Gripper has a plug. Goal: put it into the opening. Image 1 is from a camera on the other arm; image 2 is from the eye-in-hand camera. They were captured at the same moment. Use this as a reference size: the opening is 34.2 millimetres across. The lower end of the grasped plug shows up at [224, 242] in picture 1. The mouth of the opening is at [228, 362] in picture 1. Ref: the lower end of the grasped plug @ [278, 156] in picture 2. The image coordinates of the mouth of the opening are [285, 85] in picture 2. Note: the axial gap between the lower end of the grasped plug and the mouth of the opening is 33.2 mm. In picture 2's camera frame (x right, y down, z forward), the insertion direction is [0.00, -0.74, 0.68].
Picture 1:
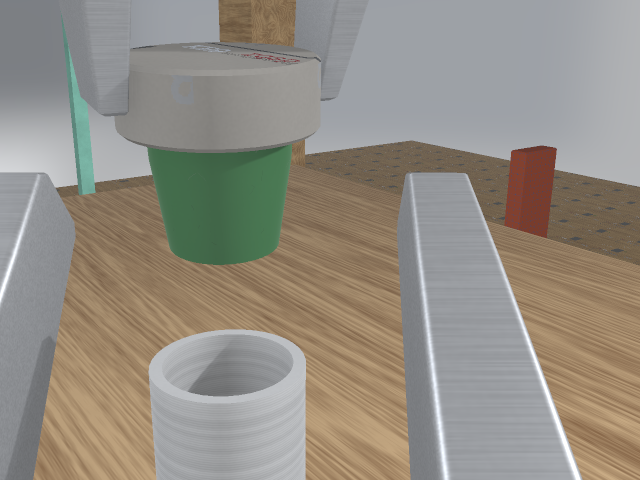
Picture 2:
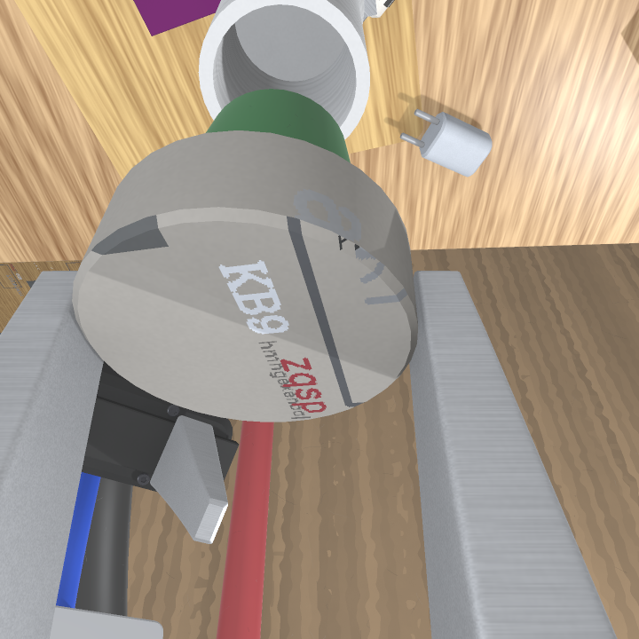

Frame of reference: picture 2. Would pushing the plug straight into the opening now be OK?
Not yet. Swing the plug's back end 4 degrees toward the viewer, pivoting on its leading end. Then slide it straight in.

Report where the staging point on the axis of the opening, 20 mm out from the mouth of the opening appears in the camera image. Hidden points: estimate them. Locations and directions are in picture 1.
[225, 291]

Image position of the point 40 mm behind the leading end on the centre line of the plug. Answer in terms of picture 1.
[218, 79]

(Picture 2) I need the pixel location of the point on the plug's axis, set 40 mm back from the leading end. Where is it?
[252, 315]

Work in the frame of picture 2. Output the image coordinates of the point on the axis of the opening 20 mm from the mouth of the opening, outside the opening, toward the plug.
[280, 125]

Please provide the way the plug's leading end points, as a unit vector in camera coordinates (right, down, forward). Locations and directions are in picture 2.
[0.04, -0.78, 0.63]

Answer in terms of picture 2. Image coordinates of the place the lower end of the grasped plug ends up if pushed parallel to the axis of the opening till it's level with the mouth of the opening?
[285, 85]

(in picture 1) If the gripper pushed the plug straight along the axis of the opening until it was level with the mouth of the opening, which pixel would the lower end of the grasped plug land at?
[228, 362]
